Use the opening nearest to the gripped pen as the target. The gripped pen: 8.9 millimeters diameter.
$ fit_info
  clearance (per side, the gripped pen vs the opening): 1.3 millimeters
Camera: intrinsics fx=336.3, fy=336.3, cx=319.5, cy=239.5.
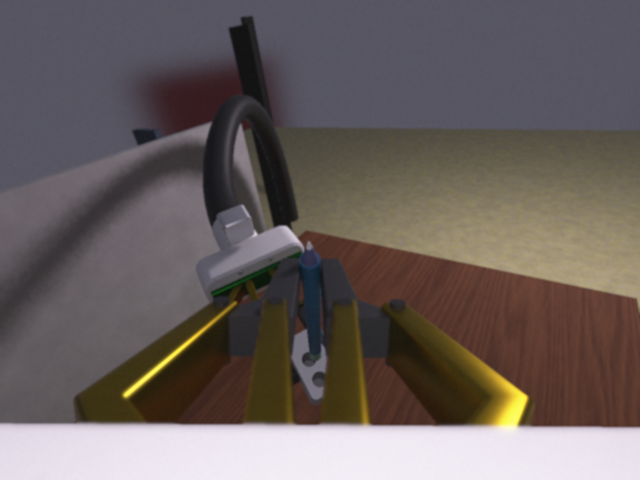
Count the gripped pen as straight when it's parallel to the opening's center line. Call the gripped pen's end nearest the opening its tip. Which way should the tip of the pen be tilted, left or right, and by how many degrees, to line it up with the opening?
Left, 2 degrees
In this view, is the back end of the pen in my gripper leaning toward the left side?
Yes
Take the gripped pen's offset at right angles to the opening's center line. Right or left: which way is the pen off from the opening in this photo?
It's off to the right.
